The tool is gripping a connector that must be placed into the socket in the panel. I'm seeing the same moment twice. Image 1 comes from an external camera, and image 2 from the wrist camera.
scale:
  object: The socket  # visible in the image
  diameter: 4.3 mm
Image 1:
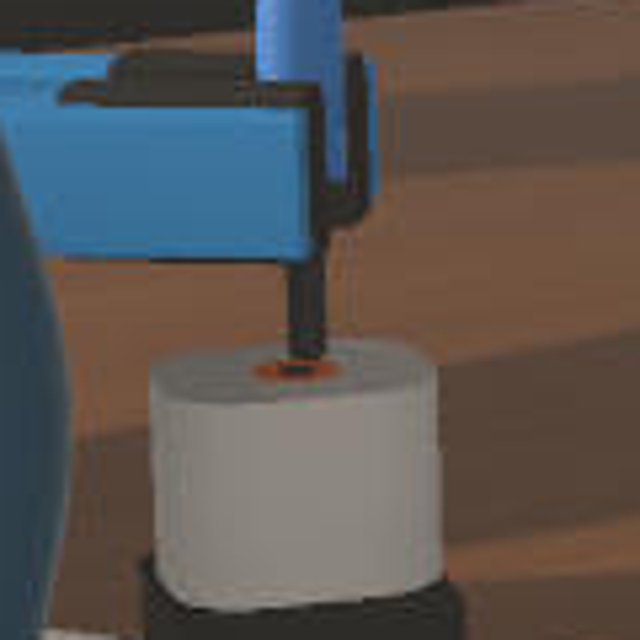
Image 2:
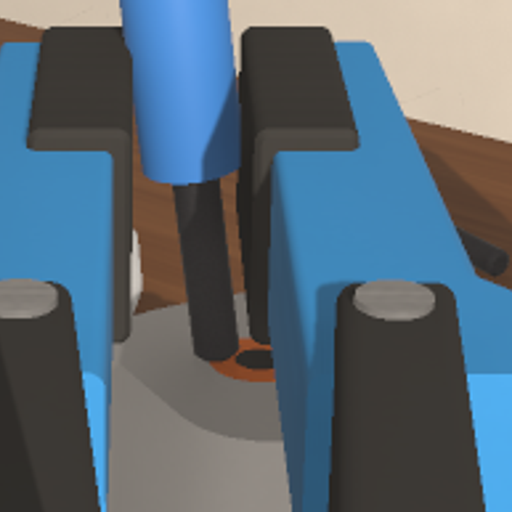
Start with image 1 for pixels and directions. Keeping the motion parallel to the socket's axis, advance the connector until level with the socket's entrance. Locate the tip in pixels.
(308, 361)

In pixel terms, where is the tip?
(308, 358)

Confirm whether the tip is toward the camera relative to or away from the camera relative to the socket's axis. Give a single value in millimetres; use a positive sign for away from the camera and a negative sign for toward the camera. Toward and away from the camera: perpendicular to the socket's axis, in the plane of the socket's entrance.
+3.4

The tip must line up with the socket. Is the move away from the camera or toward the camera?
Toward

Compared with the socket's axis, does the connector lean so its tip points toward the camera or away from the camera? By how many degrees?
Toward, 7°

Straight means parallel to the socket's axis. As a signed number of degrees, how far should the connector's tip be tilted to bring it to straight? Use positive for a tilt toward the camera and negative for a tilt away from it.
-7°

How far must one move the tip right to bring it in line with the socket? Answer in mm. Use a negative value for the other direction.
-1.2

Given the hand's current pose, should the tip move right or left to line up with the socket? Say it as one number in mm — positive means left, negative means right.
+1.2

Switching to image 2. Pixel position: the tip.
(217, 355)

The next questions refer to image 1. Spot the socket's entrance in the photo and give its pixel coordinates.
(296, 370)

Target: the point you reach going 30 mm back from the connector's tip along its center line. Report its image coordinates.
(300, 58)

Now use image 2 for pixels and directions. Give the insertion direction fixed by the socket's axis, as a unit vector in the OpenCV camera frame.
[0.01, 0.91, 0.42]

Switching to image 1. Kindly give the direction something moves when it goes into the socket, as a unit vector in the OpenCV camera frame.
[0.01, 0.97, 0.25]

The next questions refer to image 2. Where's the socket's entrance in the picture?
(259, 359)

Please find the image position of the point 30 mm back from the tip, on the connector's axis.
(176, 25)

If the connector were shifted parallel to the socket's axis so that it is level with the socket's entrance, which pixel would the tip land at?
(217, 358)

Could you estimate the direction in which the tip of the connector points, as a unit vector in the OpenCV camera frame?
[0.14, 0.89, 0.43]

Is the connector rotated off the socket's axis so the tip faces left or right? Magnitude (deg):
Right, 7°

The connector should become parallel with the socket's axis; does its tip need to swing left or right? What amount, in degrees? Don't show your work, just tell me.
Left, 7°
